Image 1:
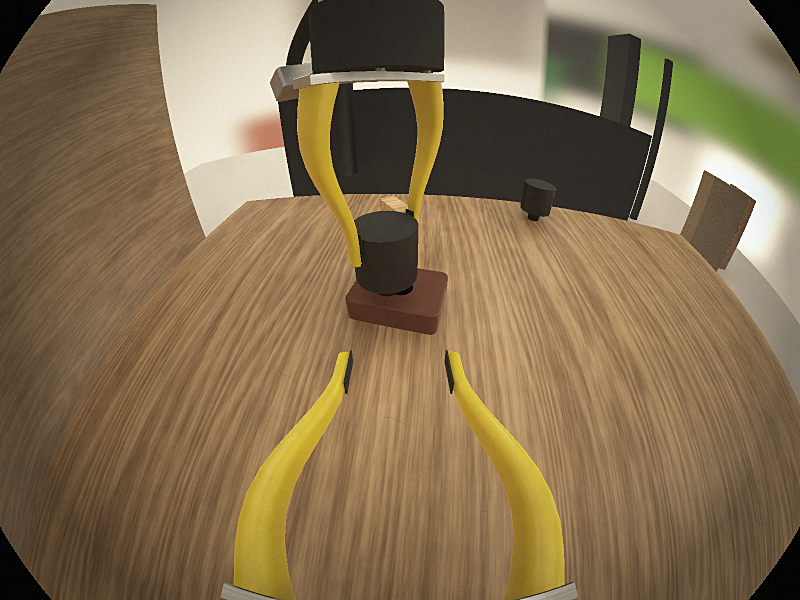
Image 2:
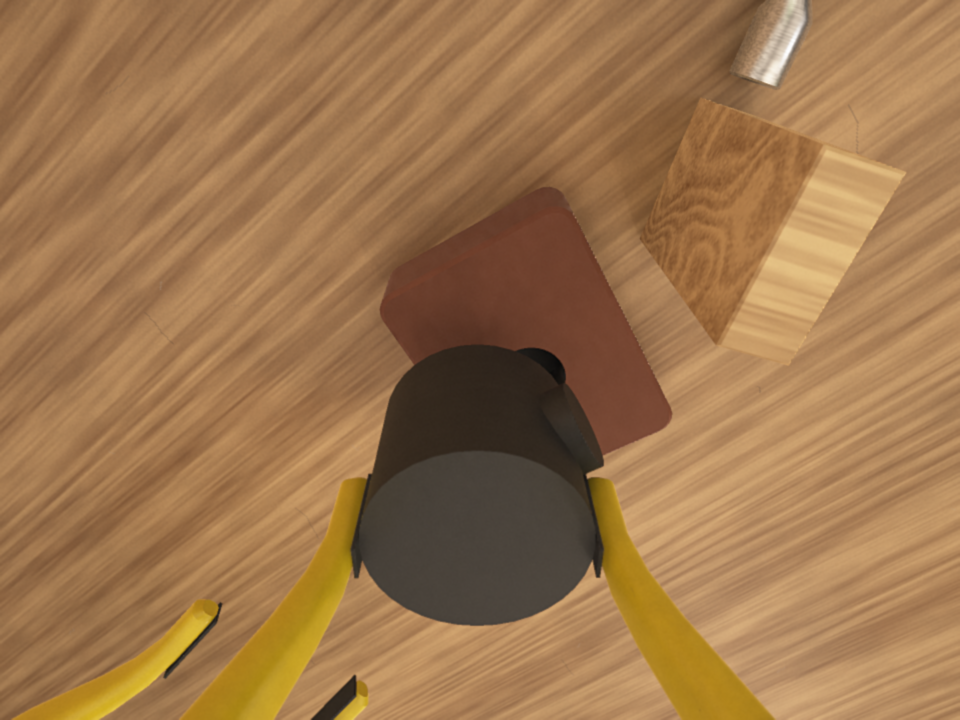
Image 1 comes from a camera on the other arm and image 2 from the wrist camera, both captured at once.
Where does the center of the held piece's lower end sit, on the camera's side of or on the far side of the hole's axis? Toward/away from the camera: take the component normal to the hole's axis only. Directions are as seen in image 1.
Camera's side
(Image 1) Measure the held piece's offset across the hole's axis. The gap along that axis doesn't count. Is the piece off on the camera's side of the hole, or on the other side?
the camera's side
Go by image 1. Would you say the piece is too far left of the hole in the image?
Yes
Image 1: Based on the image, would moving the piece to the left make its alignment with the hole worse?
Yes
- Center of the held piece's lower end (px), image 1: (387, 289)
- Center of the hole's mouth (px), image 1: (400, 287)
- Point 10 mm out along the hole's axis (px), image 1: (400, 278)
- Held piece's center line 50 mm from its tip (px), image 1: (384, 236)
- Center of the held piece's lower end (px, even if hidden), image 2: (477, 394)
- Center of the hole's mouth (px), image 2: (530, 379)
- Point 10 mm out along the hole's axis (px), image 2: (532, 397)
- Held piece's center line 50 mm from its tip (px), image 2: (477, 514)
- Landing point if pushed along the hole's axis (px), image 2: (477, 380)
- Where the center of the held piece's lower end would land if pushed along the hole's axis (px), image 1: (387, 296)
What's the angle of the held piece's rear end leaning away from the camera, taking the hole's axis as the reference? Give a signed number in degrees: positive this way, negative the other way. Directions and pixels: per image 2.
0
